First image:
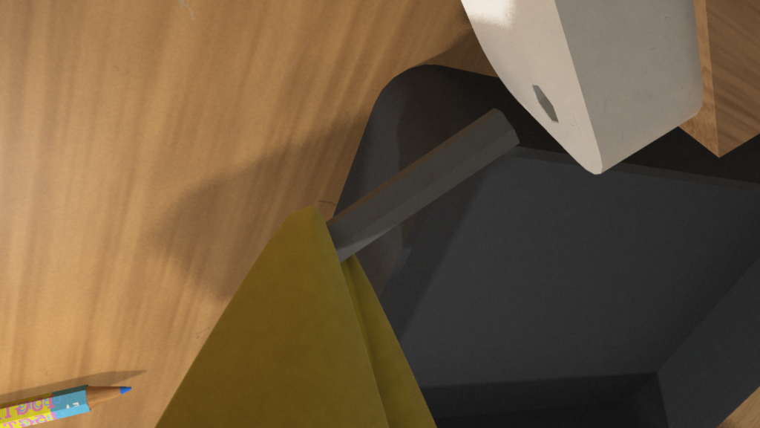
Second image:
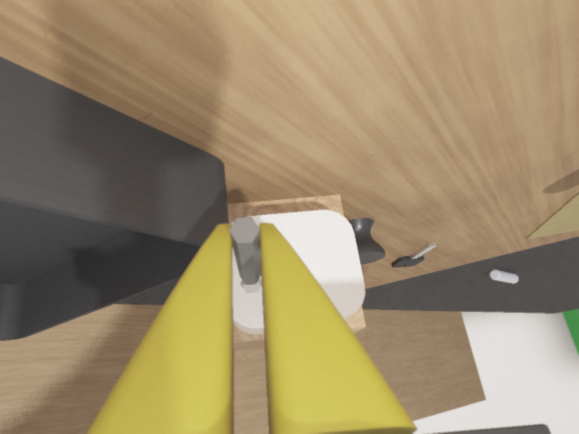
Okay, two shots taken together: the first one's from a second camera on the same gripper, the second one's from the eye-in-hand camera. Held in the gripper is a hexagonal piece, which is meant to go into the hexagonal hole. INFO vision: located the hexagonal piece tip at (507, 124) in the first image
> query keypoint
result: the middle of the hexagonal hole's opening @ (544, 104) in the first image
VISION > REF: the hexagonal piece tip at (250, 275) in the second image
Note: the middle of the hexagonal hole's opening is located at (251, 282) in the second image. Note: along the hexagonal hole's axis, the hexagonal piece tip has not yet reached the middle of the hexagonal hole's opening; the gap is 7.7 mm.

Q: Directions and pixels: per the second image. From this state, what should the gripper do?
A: Roll the hexagonal piece 3° counterclockwise, as seen from its tail end. Shift the hexagonal piece 0.9 mm down in the image. Then slide it straight in.
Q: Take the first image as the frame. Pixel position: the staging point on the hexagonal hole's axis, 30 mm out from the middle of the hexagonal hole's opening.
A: (409, 189)
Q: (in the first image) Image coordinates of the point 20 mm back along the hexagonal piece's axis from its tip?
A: (420, 183)
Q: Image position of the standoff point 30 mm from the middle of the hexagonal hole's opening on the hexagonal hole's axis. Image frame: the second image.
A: (250, 261)
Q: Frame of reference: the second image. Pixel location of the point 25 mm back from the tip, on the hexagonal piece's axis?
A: (248, 258)
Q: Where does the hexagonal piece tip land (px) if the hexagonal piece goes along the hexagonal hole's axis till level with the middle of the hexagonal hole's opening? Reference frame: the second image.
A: (250, 280)
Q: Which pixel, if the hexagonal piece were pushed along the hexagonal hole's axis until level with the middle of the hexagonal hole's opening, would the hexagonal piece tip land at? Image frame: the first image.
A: (542, 102)
